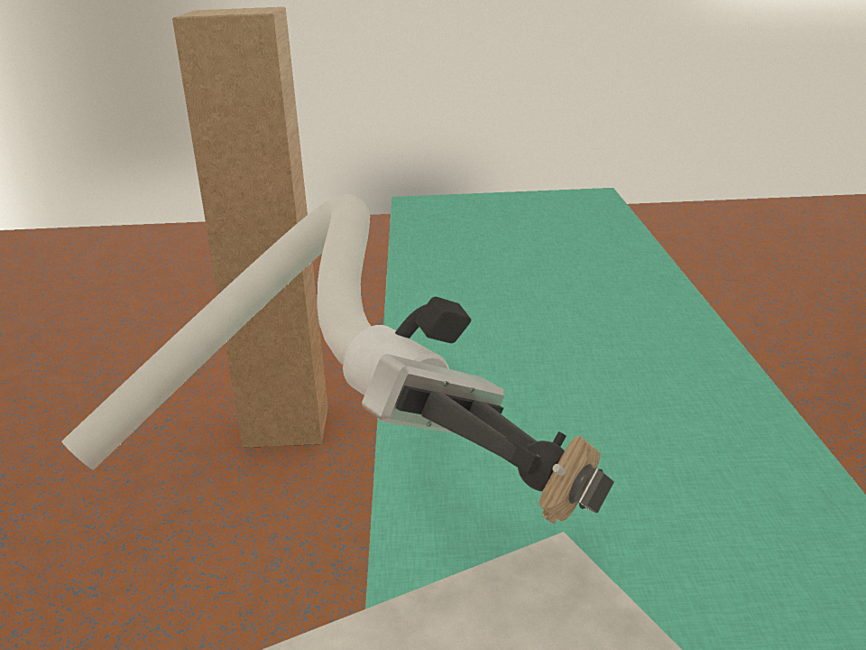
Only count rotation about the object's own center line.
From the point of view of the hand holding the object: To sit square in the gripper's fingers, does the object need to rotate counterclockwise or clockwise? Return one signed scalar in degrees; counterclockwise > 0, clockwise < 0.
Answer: -17

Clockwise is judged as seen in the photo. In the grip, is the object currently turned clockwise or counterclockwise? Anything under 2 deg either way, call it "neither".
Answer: Clockwise
